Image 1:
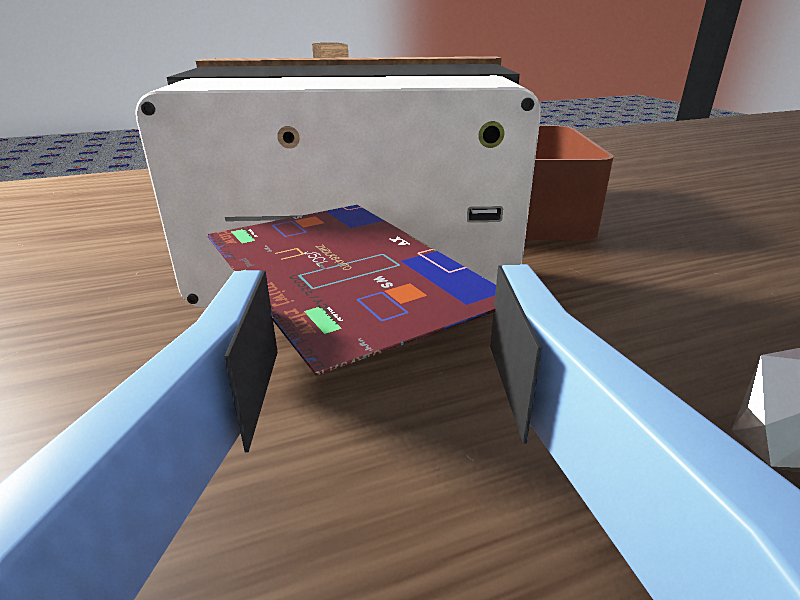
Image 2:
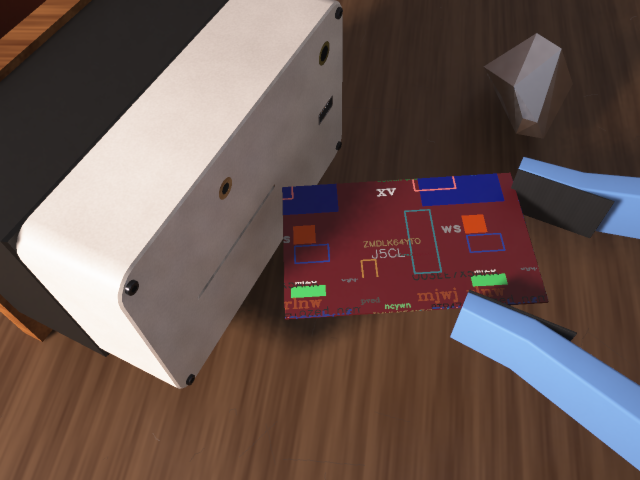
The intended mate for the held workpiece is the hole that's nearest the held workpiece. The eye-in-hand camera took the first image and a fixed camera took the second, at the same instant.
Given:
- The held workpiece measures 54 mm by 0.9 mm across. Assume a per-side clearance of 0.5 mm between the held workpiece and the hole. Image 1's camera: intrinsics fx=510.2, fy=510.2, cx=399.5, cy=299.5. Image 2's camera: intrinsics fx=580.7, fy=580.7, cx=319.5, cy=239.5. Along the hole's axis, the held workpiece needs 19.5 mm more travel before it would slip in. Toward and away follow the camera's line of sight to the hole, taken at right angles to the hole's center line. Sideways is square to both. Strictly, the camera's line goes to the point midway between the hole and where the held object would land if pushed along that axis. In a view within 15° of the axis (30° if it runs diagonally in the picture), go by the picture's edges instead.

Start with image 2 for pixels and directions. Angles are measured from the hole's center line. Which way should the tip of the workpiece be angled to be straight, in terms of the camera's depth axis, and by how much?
Away from the camera, 13.8°

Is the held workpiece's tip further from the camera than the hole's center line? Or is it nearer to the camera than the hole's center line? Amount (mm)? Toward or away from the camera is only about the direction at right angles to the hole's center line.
6.0 mm nearer

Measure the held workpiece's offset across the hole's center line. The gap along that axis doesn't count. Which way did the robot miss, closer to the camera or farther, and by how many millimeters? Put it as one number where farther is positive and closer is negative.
-6.0 mm

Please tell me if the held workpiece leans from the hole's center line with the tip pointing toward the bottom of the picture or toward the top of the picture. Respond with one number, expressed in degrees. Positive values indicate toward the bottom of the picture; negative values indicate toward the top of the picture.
26.5

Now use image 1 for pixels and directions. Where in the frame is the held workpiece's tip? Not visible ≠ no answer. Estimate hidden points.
(287, 219)

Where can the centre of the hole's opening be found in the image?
(297, 217)

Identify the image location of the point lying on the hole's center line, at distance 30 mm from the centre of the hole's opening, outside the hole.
(285, 249)

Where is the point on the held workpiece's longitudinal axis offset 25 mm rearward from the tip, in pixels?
(316, 243)

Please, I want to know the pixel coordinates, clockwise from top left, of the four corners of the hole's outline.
(226, 216), (367, 214), (367, 218), (226, 221)

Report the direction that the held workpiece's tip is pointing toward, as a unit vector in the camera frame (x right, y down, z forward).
[-0.53, -0.41, 0.74]

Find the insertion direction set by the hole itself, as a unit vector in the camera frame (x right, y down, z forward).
[-0.04, -0.49, 0.87]

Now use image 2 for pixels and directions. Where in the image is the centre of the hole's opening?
(238, 238)

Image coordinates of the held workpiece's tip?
(283, 248)

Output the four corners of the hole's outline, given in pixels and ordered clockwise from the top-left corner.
(273, 184), (274, 187), (199, 298), (198, 295)

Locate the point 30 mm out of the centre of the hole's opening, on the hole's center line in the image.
(311, 269)

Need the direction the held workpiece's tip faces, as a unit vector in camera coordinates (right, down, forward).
[-1.00, 0.06, 0.00]

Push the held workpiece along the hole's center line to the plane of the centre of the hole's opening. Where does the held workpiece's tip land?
(235, 228)

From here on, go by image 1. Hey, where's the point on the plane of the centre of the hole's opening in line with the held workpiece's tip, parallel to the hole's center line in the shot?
(295, 201)
